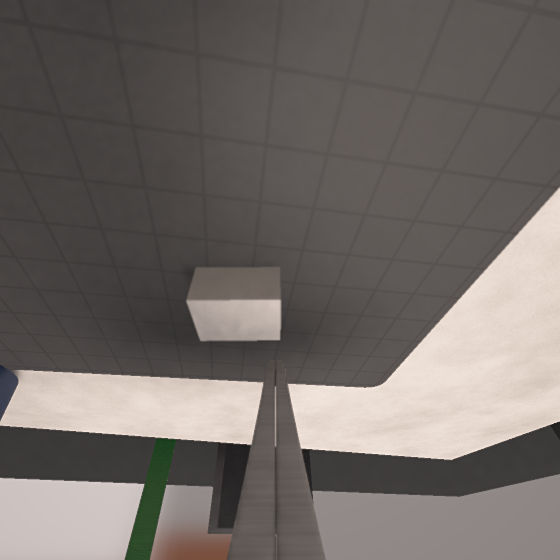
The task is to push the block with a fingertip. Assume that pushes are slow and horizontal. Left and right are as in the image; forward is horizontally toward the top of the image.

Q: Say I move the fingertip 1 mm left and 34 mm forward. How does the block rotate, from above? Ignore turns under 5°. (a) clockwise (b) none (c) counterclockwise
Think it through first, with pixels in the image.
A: The push goes from (275, 361) to (271, 317).
In the image, it goes mostly up.
The center of mass is at (239, 304). Projected to the push's height, it's at (238, 310).
The push's line passes right of the center of mass.
Pushing up, right of the center of mass, turns it counterclockwise.
Answer: c
